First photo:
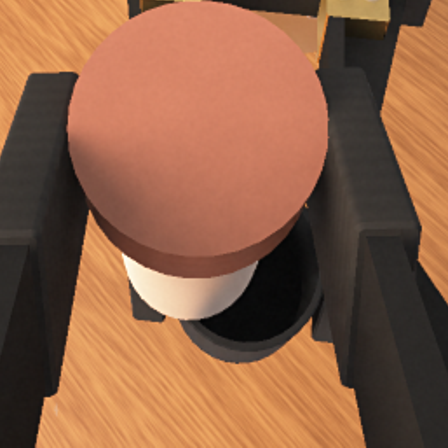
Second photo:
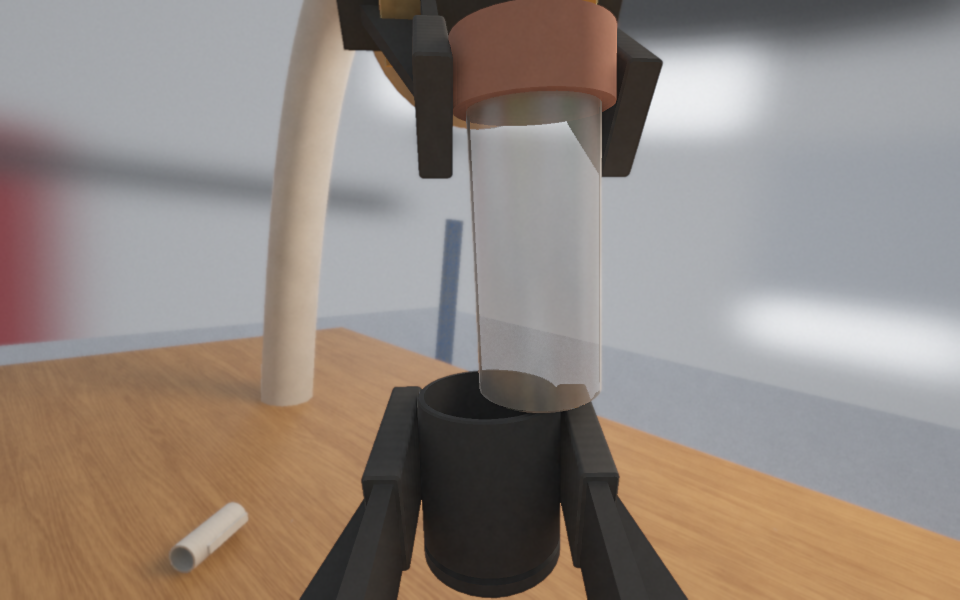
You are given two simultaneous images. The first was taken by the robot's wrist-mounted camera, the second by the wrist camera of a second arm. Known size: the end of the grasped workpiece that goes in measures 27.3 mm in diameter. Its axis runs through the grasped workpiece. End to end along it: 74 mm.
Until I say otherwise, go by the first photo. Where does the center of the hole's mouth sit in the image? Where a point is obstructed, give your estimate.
(246, 258)
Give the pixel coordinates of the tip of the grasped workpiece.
(190, 245)
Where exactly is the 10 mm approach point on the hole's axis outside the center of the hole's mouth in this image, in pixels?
(249, 249)
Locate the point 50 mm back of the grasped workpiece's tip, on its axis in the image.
(195, 172)
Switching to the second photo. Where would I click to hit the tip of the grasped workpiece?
(539, 388)
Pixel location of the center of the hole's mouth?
(488, 391)
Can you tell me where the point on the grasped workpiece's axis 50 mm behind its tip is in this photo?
(533, 161)
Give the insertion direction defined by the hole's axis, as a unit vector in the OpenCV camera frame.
[0.02, 0.99, 0.14]
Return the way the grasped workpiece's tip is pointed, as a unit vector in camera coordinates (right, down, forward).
[0.04, 0.98, 0.17]
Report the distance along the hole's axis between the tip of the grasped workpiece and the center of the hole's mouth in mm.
1 mm
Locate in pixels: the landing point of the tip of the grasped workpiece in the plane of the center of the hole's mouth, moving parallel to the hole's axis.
(539, 392)
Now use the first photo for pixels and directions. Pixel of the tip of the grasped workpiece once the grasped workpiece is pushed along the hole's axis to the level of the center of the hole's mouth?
(190, 246)
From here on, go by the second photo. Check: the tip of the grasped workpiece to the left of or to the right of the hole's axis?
Right
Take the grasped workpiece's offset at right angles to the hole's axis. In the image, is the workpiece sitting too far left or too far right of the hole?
Right
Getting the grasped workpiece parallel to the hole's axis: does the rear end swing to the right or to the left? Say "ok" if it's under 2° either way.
ok
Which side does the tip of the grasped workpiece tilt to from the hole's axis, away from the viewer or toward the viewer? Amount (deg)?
Away, 2°
